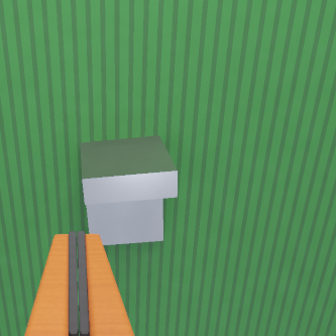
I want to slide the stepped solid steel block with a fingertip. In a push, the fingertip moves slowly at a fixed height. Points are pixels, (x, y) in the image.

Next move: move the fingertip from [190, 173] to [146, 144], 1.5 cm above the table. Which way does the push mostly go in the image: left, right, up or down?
left

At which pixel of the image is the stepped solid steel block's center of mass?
[124, 184]

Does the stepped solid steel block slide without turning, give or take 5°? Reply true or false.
false
